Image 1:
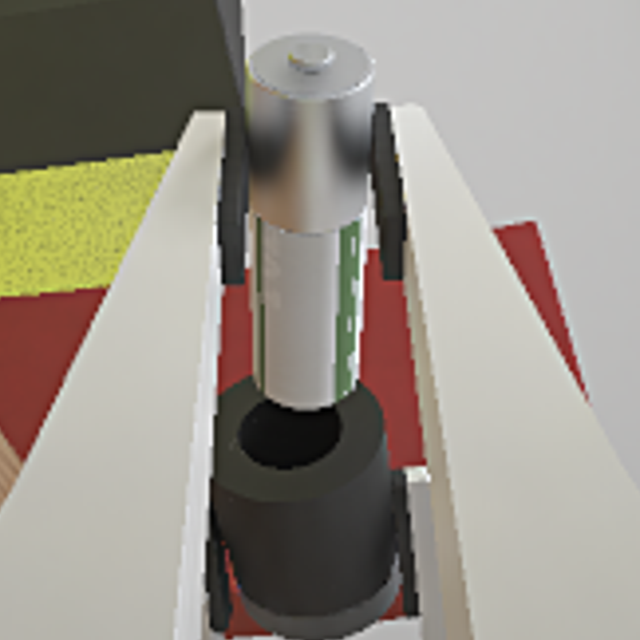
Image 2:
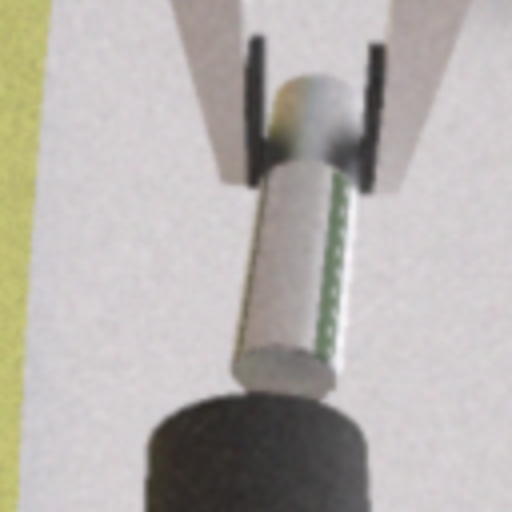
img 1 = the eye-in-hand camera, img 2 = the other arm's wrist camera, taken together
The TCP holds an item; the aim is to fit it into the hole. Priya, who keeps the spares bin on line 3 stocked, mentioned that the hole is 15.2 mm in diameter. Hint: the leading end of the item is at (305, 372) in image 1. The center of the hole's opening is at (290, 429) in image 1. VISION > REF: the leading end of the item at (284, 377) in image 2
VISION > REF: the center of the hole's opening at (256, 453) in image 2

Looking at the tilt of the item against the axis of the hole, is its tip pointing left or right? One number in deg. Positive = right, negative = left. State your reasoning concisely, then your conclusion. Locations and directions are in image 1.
Tip at (305, 372)
50 mm back along its center line: (310, 62)
If it were straight, that would be at (252, 57)
The difference has a component of 55.2 px right
At about 8.93 px/mm, that's 55.2 / 8.93 = 6.2 mm
Its back end leans asin(6.2 / 50) = 7° that way, so its tip points left
Answer: -7
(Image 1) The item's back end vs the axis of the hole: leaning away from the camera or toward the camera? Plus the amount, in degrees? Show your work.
If it were straight, the item would be seen about 45° from end-on
It's seen about 43° from end-on
Its back end leans 45 - 43 = 2° toward the camera, so its tip points away from the camera
Answer: toward, 2°
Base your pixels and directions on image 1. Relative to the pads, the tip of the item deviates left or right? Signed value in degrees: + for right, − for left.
-2
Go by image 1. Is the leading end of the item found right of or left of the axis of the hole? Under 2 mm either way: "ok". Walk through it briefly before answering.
Tip at (305, 372), hole at (290, 429)
Gap along the axis ≈ 11.4 mm
Pushed straight in, it lands at (315, 426)
Its miss has a component of 25.3 px right
Scale that way ≈ 6.98 px/mm
Offset = 25.3 / 6.98 = 3.6 mm
Answer: right
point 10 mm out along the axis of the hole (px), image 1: (280, 382)
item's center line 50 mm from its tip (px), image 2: (318, 105)
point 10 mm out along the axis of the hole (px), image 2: (256, 385)
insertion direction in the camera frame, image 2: [0.01, 0.82, -0.57]
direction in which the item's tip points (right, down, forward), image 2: [-0.12, 0.84, -0.53]
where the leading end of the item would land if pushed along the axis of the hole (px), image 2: (286, 454)
